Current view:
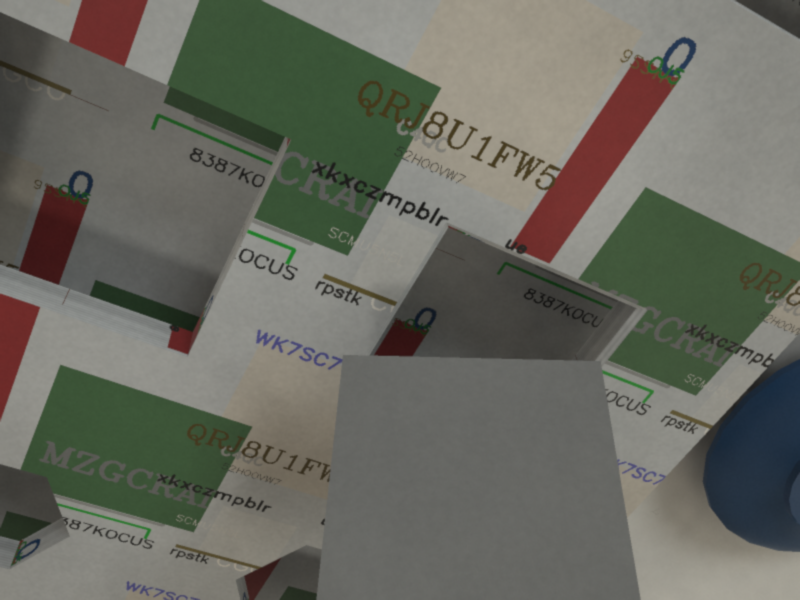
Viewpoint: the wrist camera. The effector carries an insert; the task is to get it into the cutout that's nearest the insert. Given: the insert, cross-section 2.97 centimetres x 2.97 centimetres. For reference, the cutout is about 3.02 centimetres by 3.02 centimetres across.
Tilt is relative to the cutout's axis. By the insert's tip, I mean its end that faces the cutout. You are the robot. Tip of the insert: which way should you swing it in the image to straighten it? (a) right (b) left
b
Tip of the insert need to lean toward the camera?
No
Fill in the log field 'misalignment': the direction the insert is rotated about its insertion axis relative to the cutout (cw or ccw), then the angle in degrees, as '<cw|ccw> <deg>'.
ccw 28
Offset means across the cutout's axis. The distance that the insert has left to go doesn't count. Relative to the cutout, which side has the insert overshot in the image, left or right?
Left
